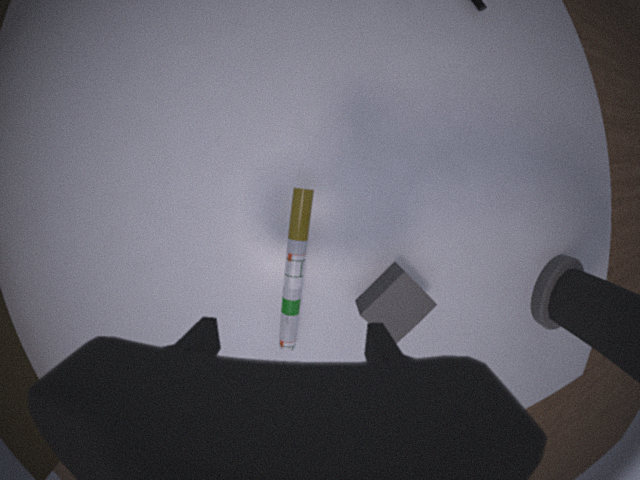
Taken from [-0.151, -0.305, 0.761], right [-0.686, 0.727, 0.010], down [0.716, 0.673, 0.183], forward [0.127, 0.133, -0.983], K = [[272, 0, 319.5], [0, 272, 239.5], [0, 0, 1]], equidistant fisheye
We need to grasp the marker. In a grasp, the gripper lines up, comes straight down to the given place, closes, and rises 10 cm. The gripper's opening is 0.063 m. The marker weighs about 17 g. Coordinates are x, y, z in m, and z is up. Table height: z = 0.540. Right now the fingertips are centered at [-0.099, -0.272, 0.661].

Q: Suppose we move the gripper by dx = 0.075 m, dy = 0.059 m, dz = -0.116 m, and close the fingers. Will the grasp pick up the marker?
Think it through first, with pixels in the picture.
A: Open fingertips: [264, 357] and [330, 360]
Their height above the table: 0.005 m
Way in: clear.
Between the pads: nothing. They close 0.008 m to the side of it.
Answer: No.

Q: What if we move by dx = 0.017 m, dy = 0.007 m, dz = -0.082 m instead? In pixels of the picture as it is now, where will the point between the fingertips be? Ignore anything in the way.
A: [292, 300]

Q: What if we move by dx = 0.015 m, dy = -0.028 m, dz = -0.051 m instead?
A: [247, 280]

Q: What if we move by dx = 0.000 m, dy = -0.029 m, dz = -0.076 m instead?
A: [268, 251]

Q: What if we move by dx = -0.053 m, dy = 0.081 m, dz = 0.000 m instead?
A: [484, 353]
